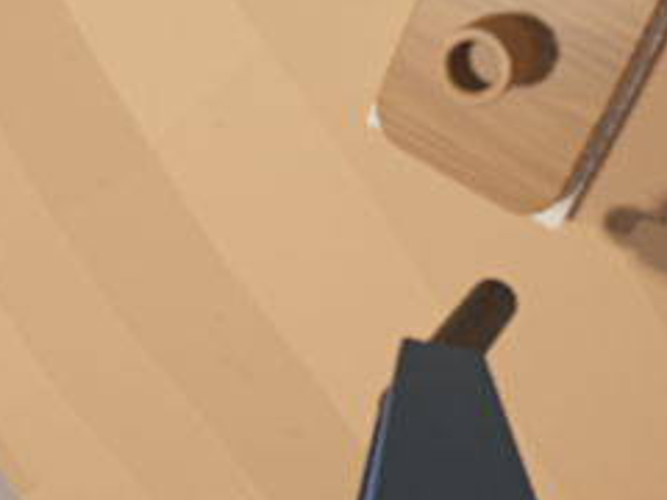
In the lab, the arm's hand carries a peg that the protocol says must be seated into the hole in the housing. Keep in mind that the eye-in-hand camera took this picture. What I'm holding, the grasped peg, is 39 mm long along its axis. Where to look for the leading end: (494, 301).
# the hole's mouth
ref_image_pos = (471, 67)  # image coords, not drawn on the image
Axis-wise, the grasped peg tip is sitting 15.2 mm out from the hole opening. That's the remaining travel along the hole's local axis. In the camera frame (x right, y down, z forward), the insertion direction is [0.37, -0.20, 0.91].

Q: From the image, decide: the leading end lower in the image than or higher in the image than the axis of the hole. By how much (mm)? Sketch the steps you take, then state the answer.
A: Leading end at (494, 301), hole at (471, 67)
Gap along the axis ≈ 15.2 mm
Pushed straight in, it lands at (518, 268)
Its miss has a component of 195.3 px toward the bottom of the picture
Scale that way ≈ 4.98 px/mm
Offset = 195.3 / 4.98 = 39.2 mm
=> Lower, 39.2 mm
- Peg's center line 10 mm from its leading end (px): (475, 325)
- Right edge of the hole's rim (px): (497, 69)
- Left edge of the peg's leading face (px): (469, 296)
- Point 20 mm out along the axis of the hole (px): (431, 92)
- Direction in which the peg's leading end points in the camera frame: [0.38, -0.21, 0.90]
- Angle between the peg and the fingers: 23 degrees
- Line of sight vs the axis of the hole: 23 degrees
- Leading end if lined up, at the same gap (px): (442, 85)
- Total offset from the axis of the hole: 40.5 mm
